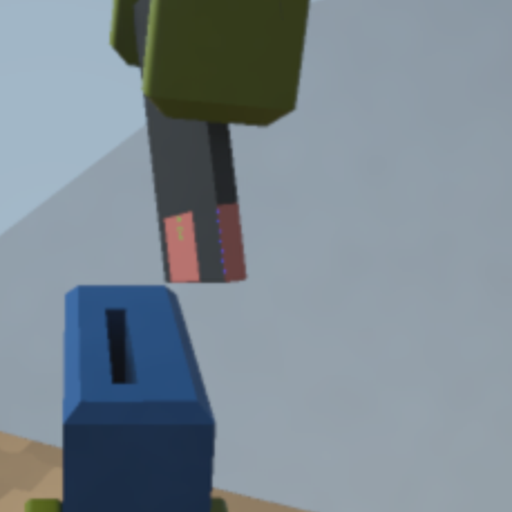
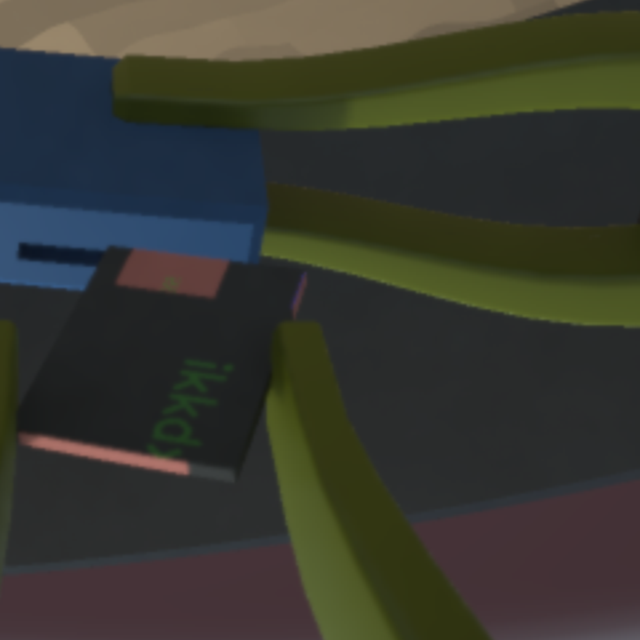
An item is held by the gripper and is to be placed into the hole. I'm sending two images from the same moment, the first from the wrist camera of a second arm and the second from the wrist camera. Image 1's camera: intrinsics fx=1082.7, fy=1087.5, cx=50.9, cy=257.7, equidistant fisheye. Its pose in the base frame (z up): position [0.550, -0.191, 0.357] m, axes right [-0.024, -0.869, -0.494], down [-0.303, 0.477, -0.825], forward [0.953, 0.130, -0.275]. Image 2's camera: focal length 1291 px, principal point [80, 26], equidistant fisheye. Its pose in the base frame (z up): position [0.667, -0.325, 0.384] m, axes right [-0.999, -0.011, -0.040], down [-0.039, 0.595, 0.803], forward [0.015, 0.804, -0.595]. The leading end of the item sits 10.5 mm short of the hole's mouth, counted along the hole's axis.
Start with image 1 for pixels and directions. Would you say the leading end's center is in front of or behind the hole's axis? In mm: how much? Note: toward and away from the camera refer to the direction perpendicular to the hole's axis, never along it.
In front, 9.9 mm
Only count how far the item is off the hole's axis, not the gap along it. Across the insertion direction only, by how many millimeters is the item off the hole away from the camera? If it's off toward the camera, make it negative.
-9.9 mm
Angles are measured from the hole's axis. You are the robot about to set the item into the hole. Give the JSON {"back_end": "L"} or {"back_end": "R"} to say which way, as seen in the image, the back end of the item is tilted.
{"back_end": "L"}
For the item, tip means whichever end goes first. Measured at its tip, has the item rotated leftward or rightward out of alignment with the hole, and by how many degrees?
Rightward, 8°
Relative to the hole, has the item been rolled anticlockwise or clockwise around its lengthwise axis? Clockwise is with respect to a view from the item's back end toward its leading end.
Anticlockwise
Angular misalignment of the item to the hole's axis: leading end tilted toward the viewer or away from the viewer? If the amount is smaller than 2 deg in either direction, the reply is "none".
Toward
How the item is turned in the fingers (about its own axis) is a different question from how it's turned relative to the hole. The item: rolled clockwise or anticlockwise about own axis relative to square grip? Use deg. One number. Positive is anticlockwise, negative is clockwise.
+7
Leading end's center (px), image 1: [201, 281]
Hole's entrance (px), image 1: [119, 342]
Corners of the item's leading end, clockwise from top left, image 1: [165, 283], [182, 281], [247, 280], [225, 283]
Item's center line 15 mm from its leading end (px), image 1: [185, 136]
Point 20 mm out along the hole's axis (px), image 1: [122, 170]
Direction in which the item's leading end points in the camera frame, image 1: [0.11, 0.99, -0.01]
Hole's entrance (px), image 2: [114, 260]
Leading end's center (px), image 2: [206, 263]
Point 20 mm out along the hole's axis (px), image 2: [107, 357]
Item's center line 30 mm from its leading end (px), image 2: [125, 442]
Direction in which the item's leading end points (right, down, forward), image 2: [0.34, -0.46, 0.82]
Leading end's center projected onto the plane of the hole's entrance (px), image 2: [204, 215]
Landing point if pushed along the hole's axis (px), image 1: [197, 377]
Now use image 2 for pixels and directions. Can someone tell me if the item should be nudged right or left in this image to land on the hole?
It should be nudged left.
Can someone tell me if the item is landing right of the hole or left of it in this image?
It's landing right of it.
